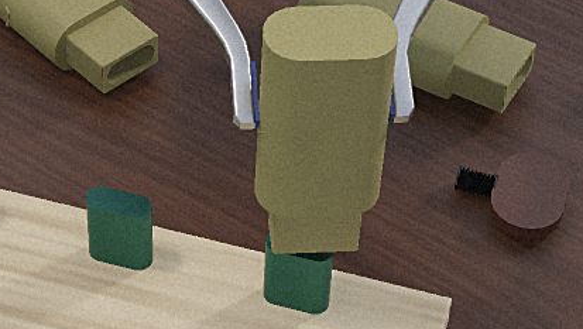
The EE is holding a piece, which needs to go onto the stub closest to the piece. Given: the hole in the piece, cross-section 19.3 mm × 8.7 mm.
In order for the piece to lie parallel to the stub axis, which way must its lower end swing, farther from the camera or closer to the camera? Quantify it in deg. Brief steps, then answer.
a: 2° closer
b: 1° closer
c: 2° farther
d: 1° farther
Lower end at [312, 235]
50 mm back along its center line: [324, 99]
If it were straight, that would be at [322, 104]
The difference has a component of 5.3 px farther from the camera
At about 2.88 px/mm, that's 5.3 / 2.88 = 1.8 mm
Its tail end leans asin(1.8 / 50) = 2° that way, so its lower end points closer to the camera
=> c

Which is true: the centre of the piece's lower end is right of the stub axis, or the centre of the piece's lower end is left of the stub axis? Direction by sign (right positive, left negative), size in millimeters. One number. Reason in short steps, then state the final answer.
Lower end at [312, 235], stub at [299, 245]
Gap along the axis ≈ 4.6 mm
Pushed straight on, it lands at [311, 247]
Its miss has a component of 12.2 px right
Scale that way ≈ 3.73 px/mm
Offset = 12.2 / 3.73 = 3.3 mm
=> 3.3

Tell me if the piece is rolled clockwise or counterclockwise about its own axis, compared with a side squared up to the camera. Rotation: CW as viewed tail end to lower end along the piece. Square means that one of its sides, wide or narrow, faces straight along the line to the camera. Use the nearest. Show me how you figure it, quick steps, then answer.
Across its lower end, its midline runs from [270, 237] to [355, 234]
Square to the camera, that would run from [269, 232] to [355, 239]
So it's rolled about 10° counterclockwise
=> Counterclockwise

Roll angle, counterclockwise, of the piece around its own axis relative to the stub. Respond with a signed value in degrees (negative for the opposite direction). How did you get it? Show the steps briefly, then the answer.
Across its lower end, its midline runs from [270, 237] to [355, 234]
Matched to the stub, that would run from [271, 226] to [354, 245]
So it's rolled about 21° counterclockwise
=> 21

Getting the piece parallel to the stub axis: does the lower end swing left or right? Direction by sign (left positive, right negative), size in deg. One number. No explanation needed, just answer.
0

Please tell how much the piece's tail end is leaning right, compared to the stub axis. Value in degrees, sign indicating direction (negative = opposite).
0

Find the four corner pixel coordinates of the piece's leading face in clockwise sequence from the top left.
[267, 220], [352, 217], [358, 251], [272, 254]

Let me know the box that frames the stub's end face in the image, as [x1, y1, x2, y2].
[265, 229, 333, 261]

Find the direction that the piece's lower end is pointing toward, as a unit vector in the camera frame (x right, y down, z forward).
[-0.02, 0.72, 0.69]
